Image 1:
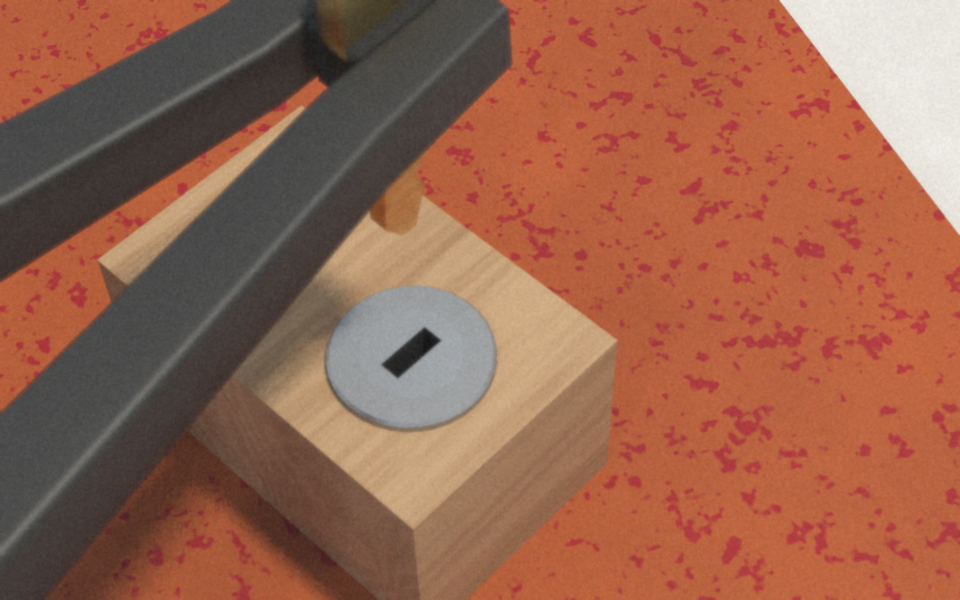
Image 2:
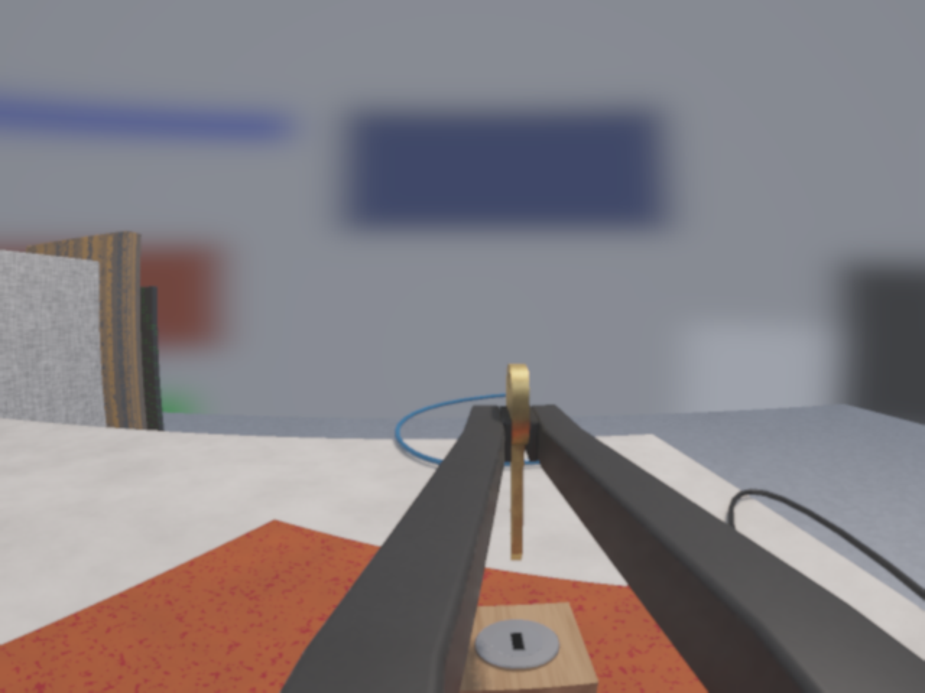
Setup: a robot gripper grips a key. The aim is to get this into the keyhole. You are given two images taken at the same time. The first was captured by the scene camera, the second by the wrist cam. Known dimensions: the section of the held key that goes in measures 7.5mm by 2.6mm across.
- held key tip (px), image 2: (515, 559)

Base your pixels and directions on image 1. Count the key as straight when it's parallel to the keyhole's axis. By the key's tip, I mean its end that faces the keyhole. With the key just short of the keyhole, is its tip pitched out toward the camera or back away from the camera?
Out toward the camera

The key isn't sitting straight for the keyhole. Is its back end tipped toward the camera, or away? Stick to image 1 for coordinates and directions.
Away
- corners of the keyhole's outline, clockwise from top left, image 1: (380, 364), (424, 326), (442, 340), (397, 379)
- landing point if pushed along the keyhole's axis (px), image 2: (512, 638)
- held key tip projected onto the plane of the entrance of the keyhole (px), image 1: (411, 341)
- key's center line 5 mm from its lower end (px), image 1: (401, 196)
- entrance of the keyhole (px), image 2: (517, 641)
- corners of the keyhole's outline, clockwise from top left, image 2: (509, 632), (521, 632), (525, 650), (512, 650)
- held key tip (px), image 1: (401, 224)

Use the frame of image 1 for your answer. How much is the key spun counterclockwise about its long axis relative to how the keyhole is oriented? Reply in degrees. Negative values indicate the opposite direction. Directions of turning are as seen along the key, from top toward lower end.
-1
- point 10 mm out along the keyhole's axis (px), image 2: (519, 610)
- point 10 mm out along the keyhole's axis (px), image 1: (407, 308)
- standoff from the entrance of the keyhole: 25 mm
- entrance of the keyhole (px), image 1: (411, 352)
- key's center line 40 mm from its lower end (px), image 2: (516, 396)
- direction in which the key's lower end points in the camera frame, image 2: [0.01, 1.00, 0.02]

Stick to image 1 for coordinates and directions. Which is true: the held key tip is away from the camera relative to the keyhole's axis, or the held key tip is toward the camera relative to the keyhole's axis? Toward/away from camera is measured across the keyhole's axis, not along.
away

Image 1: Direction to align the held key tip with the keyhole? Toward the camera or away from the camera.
toward

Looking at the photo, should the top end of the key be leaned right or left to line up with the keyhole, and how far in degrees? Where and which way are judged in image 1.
Left, 2°

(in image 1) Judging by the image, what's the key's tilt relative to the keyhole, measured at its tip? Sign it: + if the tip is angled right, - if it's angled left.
-2°

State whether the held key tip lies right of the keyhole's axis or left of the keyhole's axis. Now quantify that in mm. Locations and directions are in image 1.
0 mm

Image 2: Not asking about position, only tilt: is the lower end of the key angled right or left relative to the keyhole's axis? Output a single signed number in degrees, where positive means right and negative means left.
1

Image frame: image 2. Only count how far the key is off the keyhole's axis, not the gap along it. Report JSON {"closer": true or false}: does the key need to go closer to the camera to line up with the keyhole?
{"closer": true}

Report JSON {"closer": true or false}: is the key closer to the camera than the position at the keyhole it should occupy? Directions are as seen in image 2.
{"closer": false}
